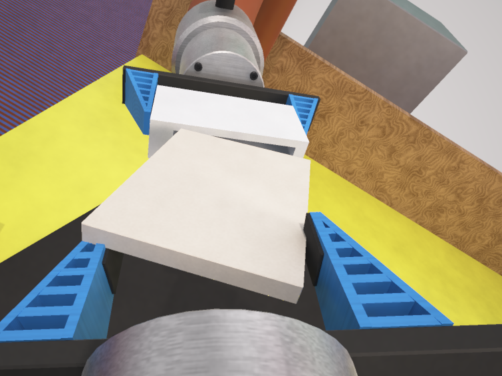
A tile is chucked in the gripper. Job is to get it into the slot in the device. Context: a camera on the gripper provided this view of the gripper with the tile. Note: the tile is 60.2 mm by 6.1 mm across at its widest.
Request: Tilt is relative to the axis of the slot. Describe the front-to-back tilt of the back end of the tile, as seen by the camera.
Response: Leaning toward the camera

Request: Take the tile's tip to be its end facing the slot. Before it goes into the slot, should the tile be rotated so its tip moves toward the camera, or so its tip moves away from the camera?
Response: It should be rotated so its tip moves toward the camera.

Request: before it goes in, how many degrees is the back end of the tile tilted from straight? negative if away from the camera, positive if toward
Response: +13°

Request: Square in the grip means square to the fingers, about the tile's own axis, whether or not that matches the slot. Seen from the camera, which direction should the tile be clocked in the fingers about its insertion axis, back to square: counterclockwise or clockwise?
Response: counterclockwise

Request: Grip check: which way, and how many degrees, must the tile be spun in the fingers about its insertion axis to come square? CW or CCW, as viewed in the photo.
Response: CCW 12°

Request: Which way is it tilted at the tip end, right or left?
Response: right

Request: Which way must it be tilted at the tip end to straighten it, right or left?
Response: left

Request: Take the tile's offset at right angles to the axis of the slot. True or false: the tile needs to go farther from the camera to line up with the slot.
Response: True

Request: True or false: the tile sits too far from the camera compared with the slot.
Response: False

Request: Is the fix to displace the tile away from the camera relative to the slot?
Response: Yes

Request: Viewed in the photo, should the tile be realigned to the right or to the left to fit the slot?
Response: Left
